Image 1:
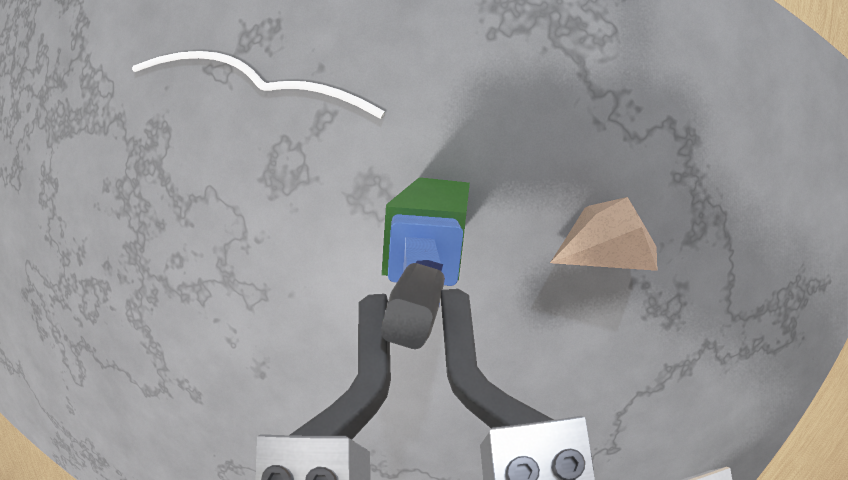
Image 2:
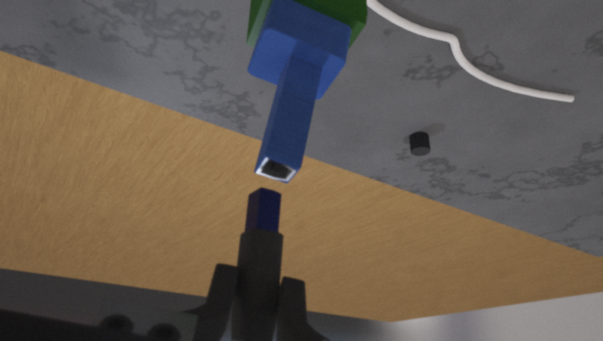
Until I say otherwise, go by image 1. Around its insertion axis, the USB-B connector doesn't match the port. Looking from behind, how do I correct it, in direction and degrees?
Counter-clockwise by 11°
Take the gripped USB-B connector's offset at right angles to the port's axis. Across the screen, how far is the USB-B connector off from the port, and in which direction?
2 mm to the right
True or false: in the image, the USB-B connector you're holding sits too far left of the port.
False
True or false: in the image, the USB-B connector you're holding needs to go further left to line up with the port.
True
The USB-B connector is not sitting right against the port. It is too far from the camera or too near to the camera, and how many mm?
Too near to the camera, by 6 mm.
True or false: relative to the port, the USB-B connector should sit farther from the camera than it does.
True
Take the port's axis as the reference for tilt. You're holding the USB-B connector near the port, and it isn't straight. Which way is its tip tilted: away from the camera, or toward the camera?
away
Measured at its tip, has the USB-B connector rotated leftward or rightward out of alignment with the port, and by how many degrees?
Rightward, 8°
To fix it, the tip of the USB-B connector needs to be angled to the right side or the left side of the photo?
It needs to be angled to the left side.
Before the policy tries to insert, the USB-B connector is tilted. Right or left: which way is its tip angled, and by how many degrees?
Right, 8 degrees
